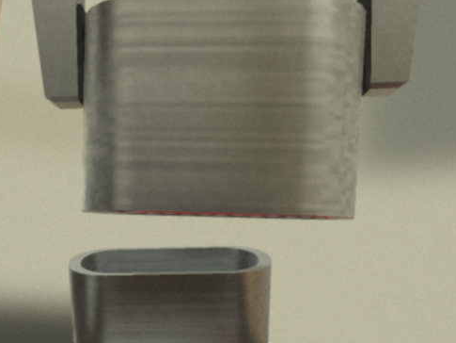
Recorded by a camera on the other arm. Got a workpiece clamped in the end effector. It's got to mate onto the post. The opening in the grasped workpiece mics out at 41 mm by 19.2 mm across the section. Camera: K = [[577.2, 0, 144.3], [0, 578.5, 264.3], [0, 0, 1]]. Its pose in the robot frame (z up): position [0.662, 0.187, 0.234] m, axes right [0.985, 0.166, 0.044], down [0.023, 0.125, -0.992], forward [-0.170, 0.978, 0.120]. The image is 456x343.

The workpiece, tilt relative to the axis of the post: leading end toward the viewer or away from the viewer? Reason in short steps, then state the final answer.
If it were straight, the workpiece would be seen about 77° from end-on
It's seen about 91° from end-on
Its back end leans 91 - 77 = 14° away from the viewer, so its leading end points toward the viewer
Answer: Toward
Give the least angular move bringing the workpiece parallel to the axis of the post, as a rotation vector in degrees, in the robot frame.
[14, -1, 0]
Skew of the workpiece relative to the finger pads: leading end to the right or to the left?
Left
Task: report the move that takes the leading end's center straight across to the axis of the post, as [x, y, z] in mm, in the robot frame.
[-9.3, 9.1, 4.3]
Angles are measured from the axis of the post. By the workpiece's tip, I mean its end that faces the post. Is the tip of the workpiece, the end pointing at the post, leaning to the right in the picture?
No
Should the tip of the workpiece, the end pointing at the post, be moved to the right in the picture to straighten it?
Yes
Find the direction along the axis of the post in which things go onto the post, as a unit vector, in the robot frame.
[0.00, 0.43, -0.91]
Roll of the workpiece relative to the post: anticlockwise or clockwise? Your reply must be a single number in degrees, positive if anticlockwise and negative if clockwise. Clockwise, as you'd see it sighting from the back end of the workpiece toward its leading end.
-4
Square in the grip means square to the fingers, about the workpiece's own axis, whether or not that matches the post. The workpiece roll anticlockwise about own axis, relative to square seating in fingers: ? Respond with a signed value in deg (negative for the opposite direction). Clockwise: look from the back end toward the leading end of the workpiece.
0
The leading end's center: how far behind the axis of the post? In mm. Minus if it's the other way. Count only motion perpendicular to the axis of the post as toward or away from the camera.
-10.9
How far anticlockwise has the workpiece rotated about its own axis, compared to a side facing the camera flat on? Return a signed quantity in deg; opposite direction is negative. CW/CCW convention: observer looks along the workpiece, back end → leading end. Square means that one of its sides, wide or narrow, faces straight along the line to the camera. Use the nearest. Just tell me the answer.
1
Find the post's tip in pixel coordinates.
[169, 259]
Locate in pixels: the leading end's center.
[214, 216]
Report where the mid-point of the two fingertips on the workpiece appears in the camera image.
[220, 99]
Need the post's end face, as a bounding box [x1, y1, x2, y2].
[68, 246, 271, 275]
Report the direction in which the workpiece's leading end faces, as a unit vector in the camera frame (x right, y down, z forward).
[-0.03, 1.00, 0.07]
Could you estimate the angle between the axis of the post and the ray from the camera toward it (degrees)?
73
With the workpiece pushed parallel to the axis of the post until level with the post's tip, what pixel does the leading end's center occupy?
[213, 277]
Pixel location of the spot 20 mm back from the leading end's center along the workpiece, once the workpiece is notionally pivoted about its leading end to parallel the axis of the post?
[215, 94]
